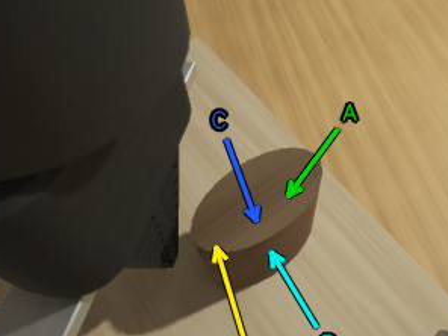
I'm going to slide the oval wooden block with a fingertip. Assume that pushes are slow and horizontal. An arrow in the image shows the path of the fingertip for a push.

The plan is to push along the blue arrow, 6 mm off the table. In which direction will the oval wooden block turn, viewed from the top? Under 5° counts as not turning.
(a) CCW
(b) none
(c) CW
b
